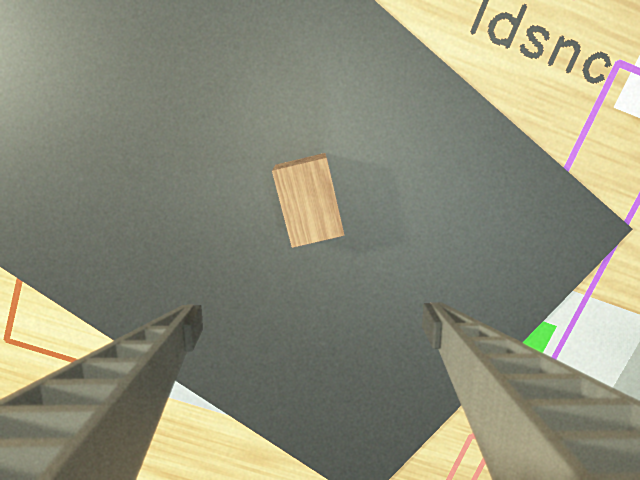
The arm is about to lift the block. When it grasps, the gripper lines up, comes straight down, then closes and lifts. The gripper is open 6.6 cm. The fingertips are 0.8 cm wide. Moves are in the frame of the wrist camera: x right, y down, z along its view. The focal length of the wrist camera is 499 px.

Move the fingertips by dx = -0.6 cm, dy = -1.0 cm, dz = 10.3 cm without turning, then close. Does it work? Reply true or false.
false

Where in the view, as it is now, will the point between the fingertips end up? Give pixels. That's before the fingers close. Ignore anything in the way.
(303, 266)

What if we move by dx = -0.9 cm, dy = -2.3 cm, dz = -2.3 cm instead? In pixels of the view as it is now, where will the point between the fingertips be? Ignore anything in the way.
(274, 239)

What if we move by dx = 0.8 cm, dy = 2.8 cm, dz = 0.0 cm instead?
(338, 408)

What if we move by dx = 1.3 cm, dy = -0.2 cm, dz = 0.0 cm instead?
(357, 307)

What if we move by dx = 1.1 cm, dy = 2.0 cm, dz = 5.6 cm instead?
(341, 343)

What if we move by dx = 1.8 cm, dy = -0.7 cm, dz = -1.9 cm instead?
(380, 302)

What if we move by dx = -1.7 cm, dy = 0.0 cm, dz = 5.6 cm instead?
(274, 295)

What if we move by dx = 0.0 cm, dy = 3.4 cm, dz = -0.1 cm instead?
(312, 429)
